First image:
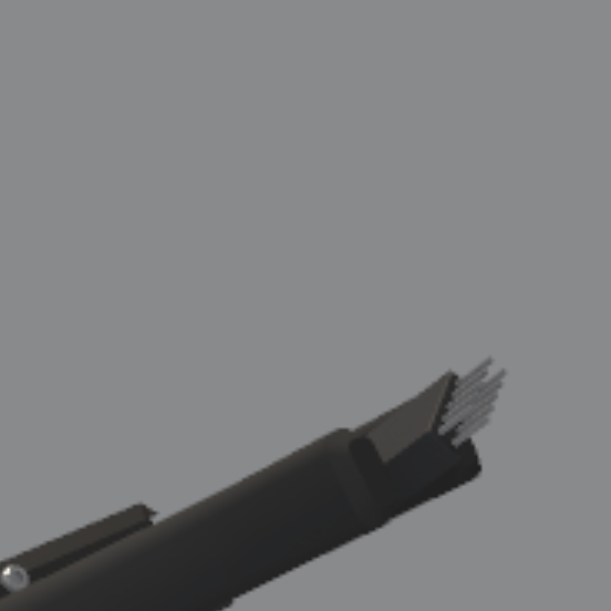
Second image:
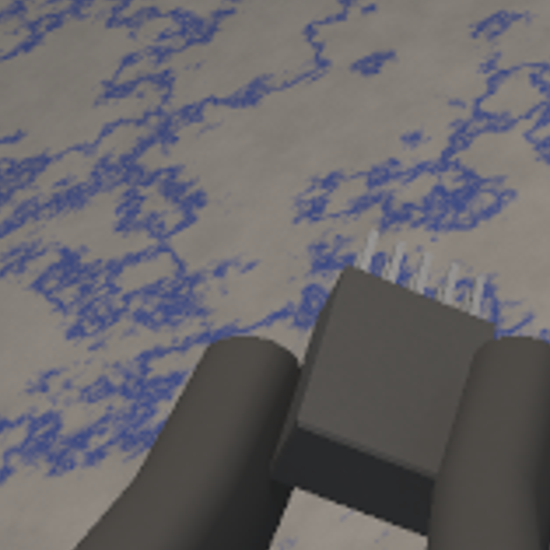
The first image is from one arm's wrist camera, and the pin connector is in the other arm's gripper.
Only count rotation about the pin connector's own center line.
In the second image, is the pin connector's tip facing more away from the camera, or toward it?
Away
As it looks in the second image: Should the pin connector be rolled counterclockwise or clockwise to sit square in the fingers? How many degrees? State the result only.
28.5 degrees counterclockwise
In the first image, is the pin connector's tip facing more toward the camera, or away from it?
Toward
